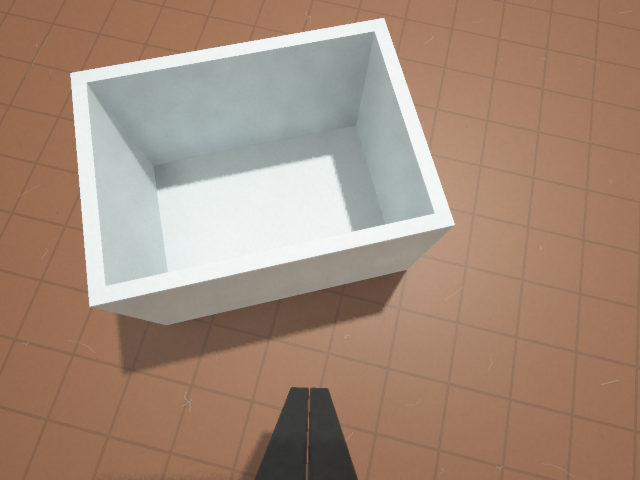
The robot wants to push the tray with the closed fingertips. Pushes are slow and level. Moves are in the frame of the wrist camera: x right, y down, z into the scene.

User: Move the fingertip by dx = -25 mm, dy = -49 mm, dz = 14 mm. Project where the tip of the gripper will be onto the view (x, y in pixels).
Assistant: (216, 194)

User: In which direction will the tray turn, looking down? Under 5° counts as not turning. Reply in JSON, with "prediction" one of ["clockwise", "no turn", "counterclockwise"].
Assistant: {"prediction": "clockwise"}

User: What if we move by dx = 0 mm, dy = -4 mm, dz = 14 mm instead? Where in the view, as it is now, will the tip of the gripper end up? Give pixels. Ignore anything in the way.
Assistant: (311, 367)

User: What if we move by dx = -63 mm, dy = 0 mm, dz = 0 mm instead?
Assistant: (35, 402)
